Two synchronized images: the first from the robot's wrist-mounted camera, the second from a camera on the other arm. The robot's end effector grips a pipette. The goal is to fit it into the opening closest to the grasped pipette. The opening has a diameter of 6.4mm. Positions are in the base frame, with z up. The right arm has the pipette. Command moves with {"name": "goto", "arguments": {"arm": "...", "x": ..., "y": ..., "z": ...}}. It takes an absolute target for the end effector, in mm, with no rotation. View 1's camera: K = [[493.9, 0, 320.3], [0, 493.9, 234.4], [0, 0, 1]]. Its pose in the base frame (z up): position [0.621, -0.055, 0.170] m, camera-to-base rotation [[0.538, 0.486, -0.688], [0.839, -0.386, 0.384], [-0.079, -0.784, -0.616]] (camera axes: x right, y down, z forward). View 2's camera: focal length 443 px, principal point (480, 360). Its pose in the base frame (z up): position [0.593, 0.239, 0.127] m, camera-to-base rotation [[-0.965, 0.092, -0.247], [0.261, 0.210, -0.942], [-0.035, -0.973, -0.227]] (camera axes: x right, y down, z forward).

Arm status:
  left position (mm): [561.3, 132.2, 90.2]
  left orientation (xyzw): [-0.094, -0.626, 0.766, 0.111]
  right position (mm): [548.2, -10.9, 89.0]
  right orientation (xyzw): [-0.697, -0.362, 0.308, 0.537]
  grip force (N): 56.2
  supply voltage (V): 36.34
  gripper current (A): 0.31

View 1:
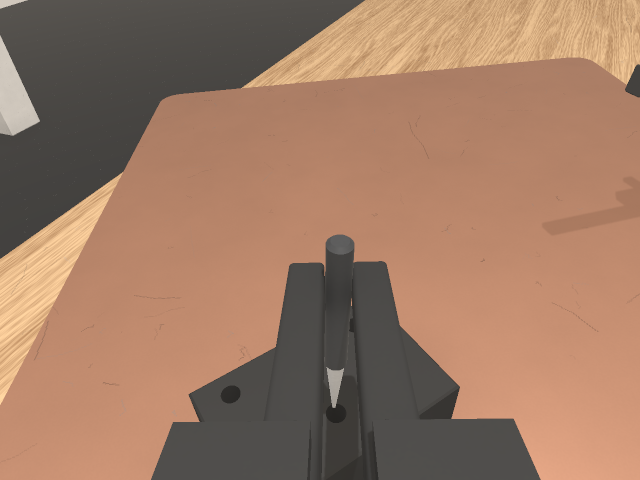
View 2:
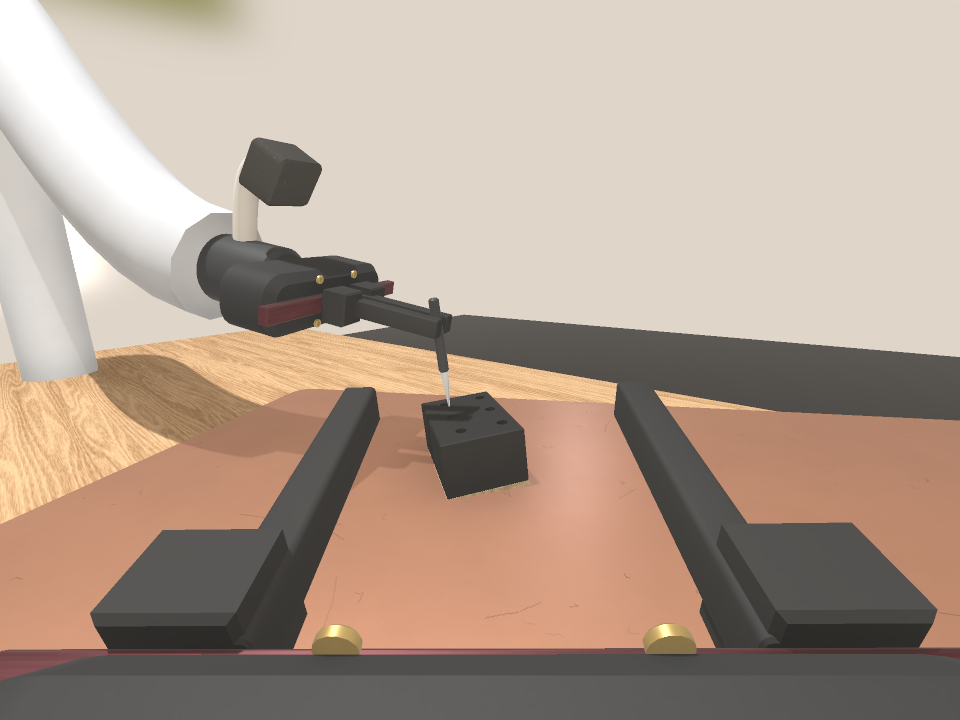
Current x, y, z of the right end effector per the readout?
[548.2, -10.9, 89.0]

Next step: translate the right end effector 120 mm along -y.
{"name": "goto", "arguments": {"arm": "right", "x": 548.2, "y": -130.9, "z": 89.0}}

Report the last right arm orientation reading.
[-0.697, -0.362, 0.308, 0.537]
